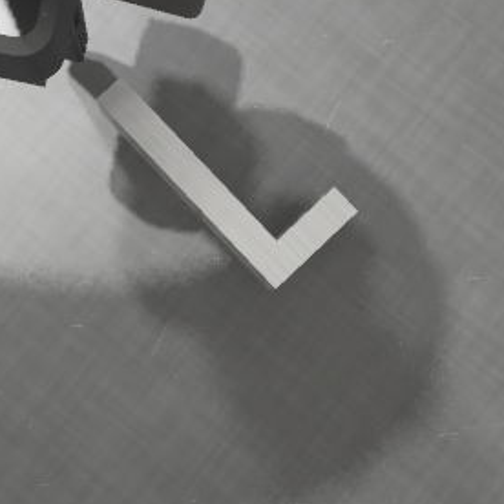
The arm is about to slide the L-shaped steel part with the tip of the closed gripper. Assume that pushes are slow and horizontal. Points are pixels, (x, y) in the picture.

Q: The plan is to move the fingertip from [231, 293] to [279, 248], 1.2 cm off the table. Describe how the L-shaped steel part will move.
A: It slides, and turns counterclockwise by about 20° (seen from above).
